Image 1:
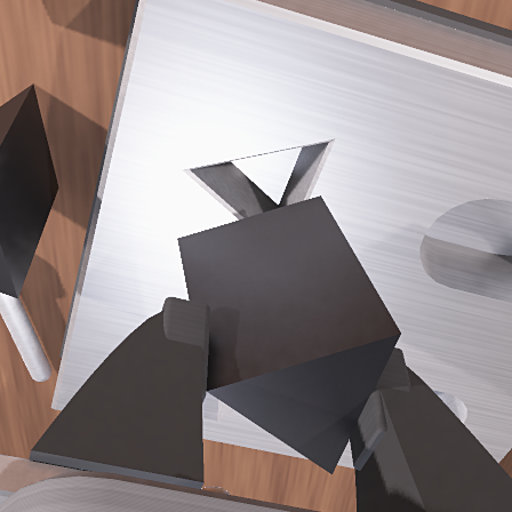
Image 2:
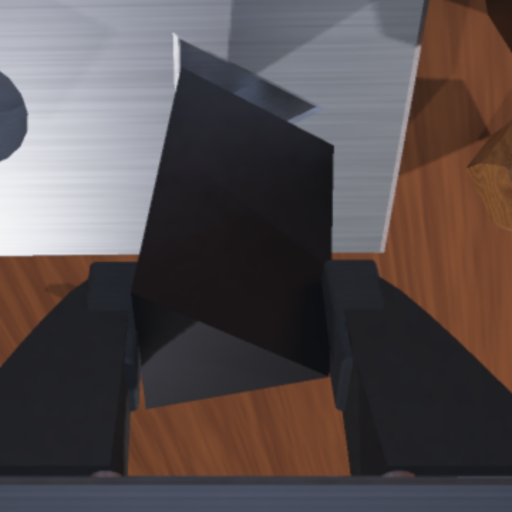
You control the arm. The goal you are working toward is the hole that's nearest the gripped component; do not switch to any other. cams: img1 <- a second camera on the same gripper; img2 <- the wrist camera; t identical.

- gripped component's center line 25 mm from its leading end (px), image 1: [280, 310]
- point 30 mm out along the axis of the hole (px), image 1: [270, 262]
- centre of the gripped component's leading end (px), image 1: [258, 251]
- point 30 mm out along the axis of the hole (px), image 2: [230, 190]
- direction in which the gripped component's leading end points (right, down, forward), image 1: [-0.15, -0.52, 0.84]
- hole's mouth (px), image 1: [266, 191]
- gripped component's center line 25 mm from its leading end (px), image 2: [220, 228]
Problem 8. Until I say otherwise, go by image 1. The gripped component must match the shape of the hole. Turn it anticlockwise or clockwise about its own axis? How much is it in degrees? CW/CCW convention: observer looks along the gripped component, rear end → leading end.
0°
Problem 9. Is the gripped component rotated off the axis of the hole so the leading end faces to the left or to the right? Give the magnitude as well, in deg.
10° left
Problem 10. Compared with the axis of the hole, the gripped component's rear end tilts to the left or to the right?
right
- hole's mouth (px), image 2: [225, 110]
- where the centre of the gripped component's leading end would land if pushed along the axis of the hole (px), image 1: [257, 207]
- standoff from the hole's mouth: 19.4 mm
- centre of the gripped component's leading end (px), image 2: [232, 137]
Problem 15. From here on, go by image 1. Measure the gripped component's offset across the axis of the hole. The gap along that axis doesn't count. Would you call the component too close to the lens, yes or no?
No
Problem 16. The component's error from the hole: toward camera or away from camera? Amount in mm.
Away from camera, 5.0 mm.
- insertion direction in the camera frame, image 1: [0.02, -0.62, 0.79]
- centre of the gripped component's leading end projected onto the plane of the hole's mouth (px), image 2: [229, 89]
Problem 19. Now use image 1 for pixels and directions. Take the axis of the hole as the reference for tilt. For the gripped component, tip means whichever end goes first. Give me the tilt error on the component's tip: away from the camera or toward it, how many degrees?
Away from the camera, 6°
